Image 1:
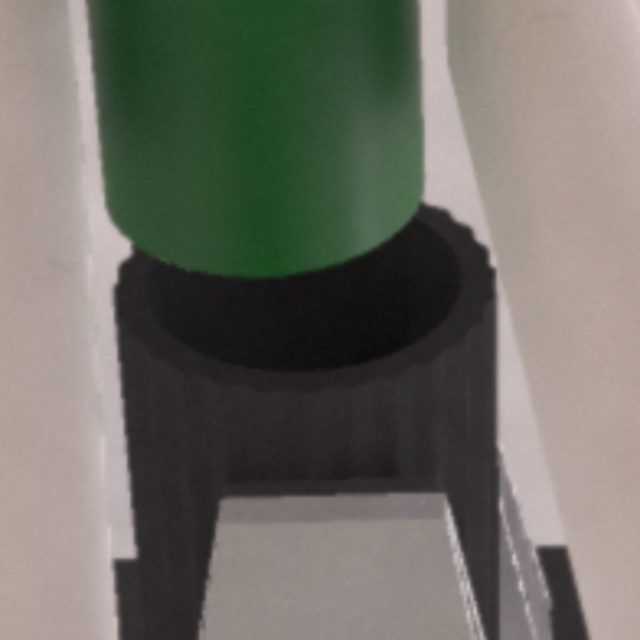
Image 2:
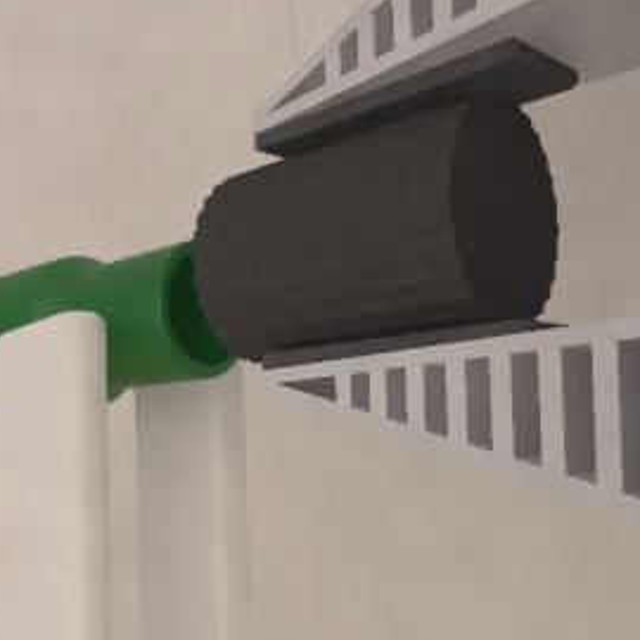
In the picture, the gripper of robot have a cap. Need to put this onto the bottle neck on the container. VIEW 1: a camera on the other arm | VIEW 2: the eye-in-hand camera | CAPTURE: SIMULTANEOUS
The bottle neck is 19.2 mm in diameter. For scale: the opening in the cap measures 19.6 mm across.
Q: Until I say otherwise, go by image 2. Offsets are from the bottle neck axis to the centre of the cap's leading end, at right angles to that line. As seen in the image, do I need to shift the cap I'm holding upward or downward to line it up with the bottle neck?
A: downward
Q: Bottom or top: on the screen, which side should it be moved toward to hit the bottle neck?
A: bottom
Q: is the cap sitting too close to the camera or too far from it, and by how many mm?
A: too close to the camera, 1.2 mm
